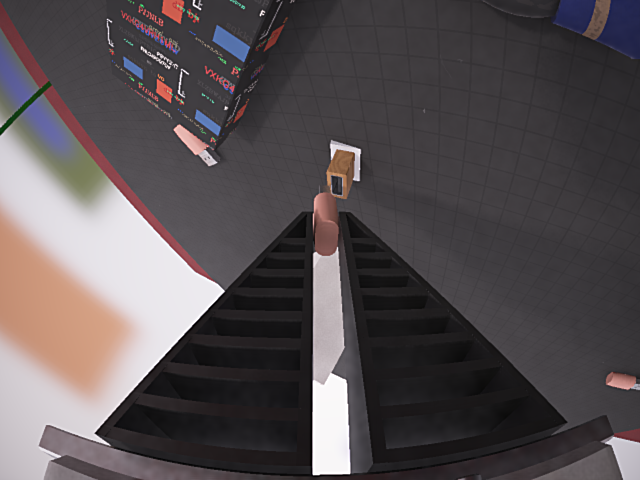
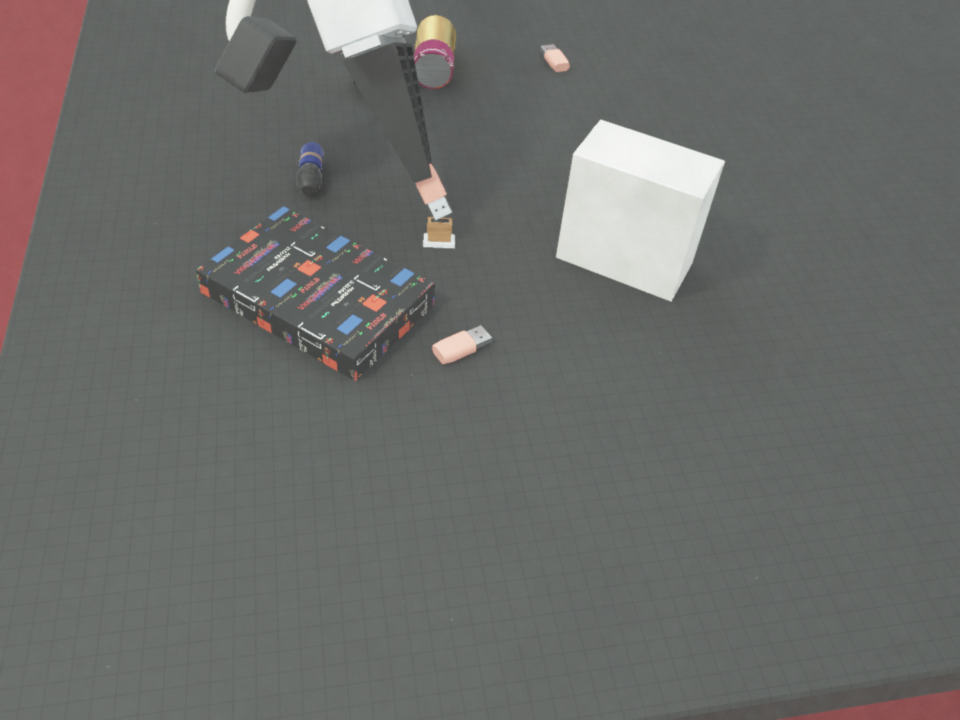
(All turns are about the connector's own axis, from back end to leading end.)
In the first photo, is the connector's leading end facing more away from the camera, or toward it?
away
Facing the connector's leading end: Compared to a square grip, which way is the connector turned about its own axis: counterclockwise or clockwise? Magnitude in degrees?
counterclockwise, 2°
